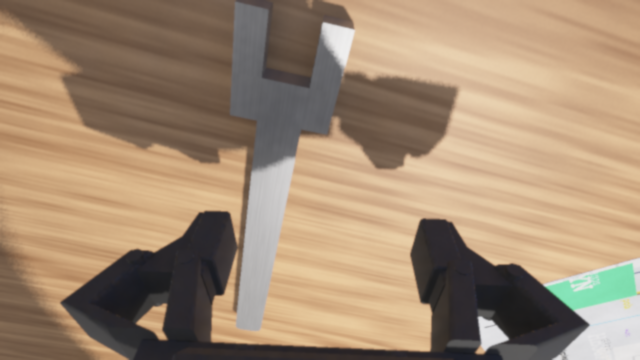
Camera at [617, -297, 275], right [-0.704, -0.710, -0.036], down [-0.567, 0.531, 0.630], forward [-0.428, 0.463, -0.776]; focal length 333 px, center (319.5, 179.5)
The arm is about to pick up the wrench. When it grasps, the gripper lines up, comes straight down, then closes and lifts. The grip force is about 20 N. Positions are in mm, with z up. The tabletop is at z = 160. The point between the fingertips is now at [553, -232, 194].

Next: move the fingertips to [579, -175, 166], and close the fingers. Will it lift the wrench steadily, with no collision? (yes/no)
no

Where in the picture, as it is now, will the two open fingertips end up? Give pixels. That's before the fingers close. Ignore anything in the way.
[135, 213] and [271, 219]
